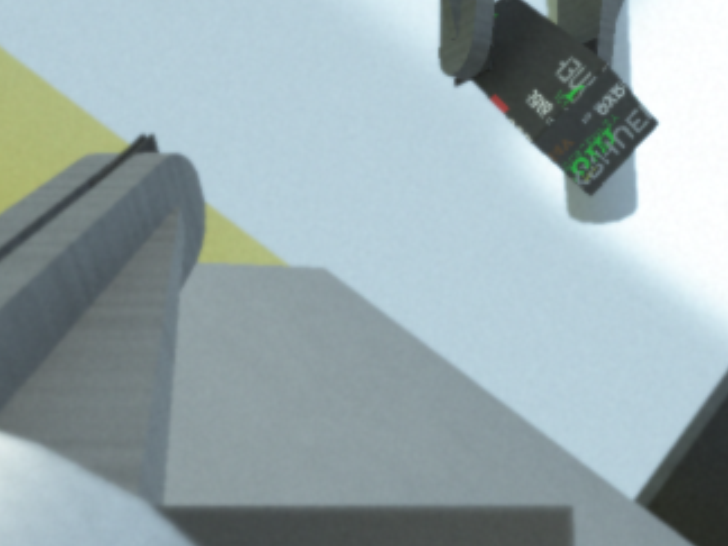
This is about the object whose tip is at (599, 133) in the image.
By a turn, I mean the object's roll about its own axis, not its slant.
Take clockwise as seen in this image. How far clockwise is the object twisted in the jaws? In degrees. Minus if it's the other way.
+25.4
